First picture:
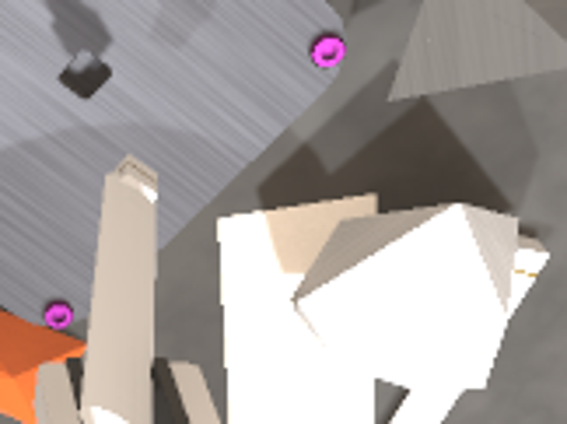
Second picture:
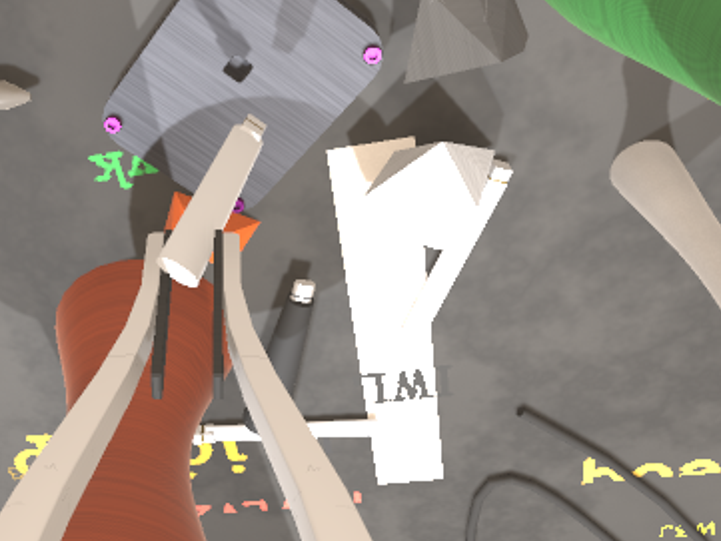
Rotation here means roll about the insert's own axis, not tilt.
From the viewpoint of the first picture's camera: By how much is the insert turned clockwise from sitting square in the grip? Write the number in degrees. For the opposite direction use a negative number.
31.6

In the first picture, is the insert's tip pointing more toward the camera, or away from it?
away

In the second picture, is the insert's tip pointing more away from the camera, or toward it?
away

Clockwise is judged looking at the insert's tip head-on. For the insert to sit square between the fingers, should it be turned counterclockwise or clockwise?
clockwise

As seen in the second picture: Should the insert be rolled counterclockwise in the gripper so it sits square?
yes
